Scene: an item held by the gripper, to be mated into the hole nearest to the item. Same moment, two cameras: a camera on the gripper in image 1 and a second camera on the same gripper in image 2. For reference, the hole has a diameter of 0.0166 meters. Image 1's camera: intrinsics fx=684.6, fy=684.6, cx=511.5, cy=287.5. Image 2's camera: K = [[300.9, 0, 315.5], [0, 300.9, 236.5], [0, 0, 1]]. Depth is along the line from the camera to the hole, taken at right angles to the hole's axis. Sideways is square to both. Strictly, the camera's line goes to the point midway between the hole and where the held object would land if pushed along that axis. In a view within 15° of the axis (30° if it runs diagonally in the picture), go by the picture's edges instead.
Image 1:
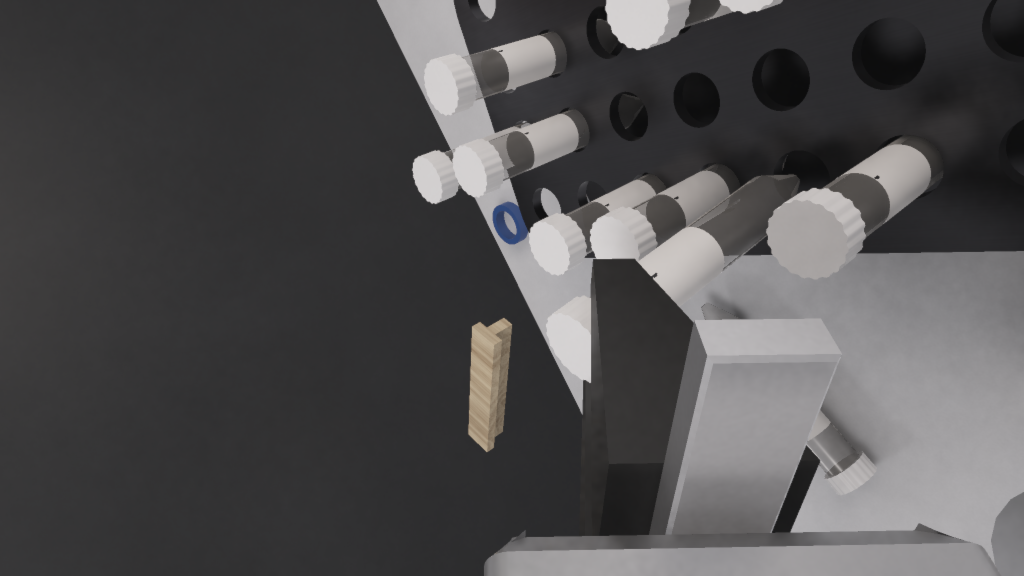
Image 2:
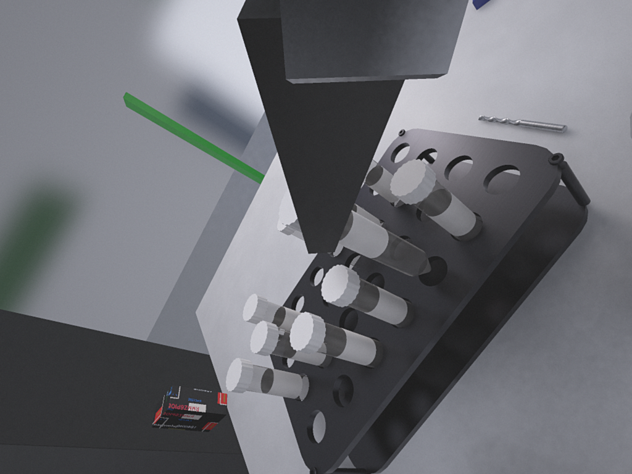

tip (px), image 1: [793, 180]
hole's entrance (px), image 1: [800, 179]
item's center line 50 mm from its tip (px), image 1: [682, 265]
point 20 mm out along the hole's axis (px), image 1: [761, 203]
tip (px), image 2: [427, 269]
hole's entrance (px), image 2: [432, 270]
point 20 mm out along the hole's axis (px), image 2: [409, 256]
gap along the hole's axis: 2.9 mm
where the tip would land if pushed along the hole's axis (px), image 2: [431, 270]
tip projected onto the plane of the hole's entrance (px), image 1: [799, 177]
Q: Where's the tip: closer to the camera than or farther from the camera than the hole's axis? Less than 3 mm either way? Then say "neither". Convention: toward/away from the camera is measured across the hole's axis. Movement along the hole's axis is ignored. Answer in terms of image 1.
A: neither
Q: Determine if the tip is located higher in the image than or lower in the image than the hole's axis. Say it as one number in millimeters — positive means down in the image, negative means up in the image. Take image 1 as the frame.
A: -0.8
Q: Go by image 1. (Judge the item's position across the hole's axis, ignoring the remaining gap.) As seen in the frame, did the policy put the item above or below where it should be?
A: Above
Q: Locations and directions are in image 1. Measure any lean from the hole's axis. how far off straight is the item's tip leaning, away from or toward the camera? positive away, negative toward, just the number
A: -5°
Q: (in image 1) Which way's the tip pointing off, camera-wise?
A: Toward the camera.
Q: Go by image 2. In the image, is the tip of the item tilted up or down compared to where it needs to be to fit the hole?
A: up
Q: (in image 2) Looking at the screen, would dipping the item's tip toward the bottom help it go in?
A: Yes
